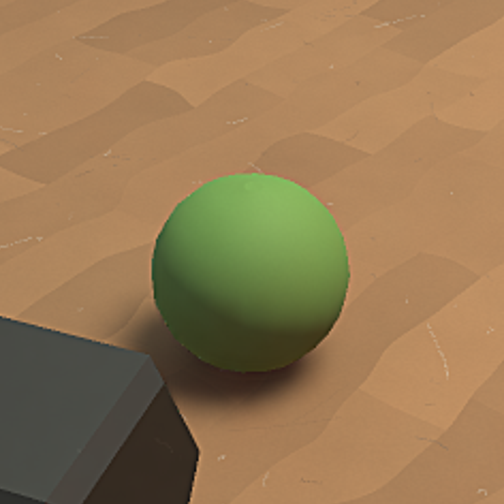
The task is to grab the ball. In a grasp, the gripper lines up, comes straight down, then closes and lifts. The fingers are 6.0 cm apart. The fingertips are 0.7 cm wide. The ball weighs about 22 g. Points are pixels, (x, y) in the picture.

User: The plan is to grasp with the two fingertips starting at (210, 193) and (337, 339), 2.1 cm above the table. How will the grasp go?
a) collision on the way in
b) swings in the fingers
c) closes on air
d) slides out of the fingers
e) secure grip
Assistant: e
